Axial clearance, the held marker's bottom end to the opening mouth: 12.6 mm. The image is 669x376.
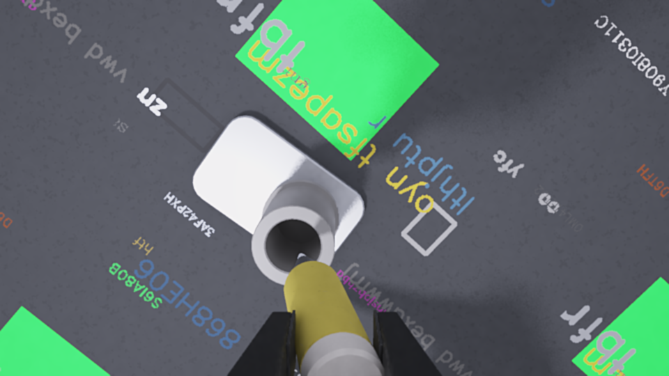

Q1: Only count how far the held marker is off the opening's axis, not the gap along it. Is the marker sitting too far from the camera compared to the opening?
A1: No

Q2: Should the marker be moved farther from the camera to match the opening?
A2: Yes

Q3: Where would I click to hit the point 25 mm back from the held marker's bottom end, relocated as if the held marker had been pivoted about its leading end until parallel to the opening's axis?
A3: (296, 278)

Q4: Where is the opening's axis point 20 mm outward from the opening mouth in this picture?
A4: (289, 262)

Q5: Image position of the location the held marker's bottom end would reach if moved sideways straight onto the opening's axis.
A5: (290, 256)

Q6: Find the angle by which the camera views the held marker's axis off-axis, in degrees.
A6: 18

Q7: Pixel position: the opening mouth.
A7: (293, 246)

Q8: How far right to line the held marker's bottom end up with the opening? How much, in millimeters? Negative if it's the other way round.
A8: -3.8

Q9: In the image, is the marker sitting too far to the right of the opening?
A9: Yes

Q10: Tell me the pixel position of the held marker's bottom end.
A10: (301, 255)

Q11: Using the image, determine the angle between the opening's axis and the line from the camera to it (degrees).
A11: 17

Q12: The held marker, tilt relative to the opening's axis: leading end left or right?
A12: Left

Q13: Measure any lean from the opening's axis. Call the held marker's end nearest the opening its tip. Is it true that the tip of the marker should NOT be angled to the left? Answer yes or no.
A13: yes

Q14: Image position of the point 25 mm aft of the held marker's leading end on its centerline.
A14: (308, 278)

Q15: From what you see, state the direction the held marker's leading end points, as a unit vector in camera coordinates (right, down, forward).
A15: [-0.16, -0.18, 0.97]

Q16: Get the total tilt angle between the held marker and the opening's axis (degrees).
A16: 9
